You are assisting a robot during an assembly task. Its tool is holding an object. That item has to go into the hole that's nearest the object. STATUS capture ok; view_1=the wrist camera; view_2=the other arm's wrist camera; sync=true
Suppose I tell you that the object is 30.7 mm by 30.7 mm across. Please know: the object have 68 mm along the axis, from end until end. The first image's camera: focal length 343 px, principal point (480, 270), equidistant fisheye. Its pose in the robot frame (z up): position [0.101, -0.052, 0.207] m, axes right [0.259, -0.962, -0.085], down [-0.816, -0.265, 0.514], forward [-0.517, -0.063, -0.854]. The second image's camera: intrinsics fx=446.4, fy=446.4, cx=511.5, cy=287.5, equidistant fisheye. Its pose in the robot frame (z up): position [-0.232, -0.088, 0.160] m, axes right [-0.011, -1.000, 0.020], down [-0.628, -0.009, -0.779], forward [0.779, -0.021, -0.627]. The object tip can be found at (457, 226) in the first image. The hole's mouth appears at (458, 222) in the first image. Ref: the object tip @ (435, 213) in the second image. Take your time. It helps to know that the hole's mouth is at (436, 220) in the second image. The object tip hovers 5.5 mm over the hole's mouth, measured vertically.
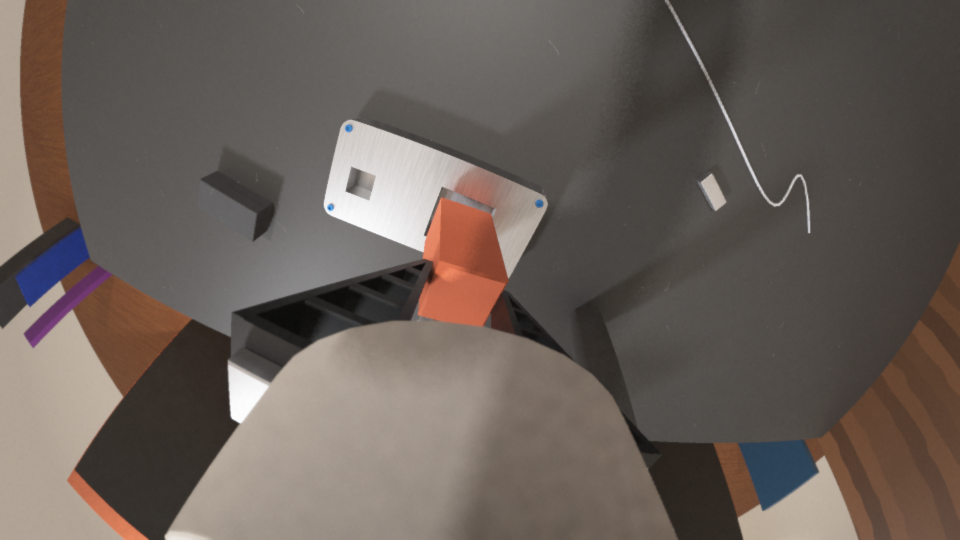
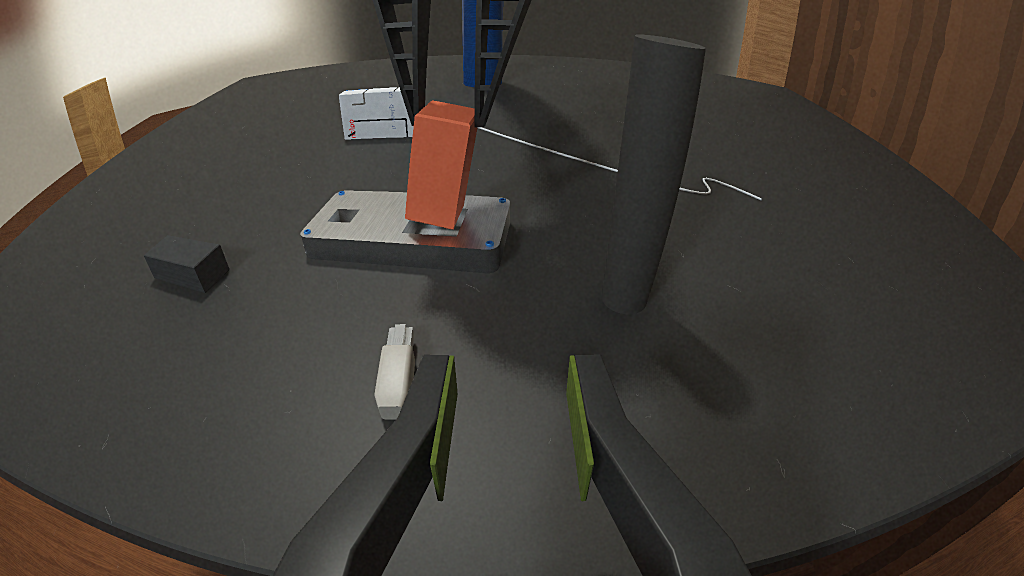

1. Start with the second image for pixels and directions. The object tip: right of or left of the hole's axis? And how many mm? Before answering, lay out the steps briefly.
Tip at (435, 213), hole at (436, 220)
Gap along the axis ≈ 5.5 mm
Pushed straight in, it lands at (435, 220)
Its miss has a component of 0.2 px left
Scale that way ≈ 1.56 px/mm
Offset = 0.2 / 1.56 = 0.1 mm
Answer: Left, 0.1 mm
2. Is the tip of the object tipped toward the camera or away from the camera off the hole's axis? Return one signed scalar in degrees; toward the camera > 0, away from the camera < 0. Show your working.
Tip at (435, 213)
50 mm back along its center line: (445, 140)
If it were straight, that would be at (429, 138)
The difference has a component of 1.4 px toward the camera
At about 0.57 px/mm, that's 1.4 / 0.57 = 2.5 mm
Its rear end leans asin(2.5 / 50) = 3° that way, so its tip points away from the camera
Answer: -3
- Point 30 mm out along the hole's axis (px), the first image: (450, 244)
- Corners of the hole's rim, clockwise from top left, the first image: (441, 186), (496, 209), (474, 256), (423, 235)
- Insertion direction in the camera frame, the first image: [0.09, -0.51, 0.85]
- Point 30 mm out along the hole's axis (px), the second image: (432, 177)
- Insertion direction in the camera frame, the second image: [-0.02, 0.78, 0.63]
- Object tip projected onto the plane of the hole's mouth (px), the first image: (458, 223)
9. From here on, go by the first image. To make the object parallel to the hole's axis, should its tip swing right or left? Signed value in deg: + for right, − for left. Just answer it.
10
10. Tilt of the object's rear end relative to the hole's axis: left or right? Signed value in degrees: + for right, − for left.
10
